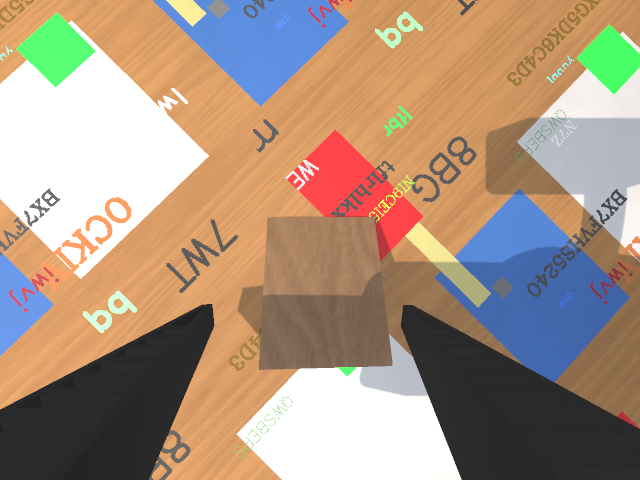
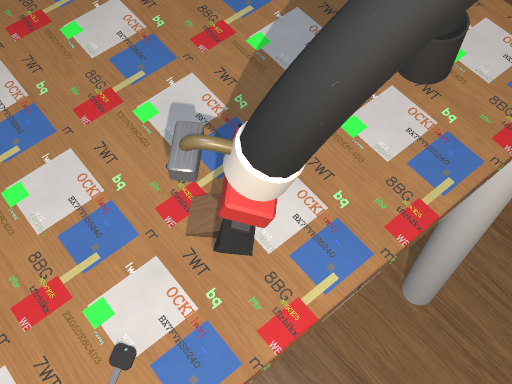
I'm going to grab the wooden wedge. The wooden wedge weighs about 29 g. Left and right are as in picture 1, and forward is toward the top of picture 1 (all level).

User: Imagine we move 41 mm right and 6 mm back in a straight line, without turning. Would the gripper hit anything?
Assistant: Yes
